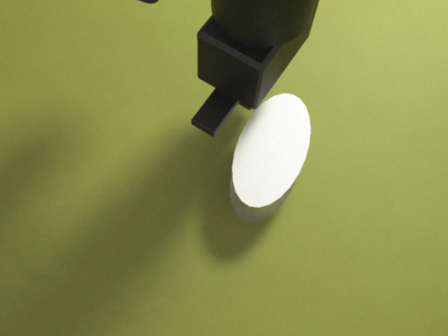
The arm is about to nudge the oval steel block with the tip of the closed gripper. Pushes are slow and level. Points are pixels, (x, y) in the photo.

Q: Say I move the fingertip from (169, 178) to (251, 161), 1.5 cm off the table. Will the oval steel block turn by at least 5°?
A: No.
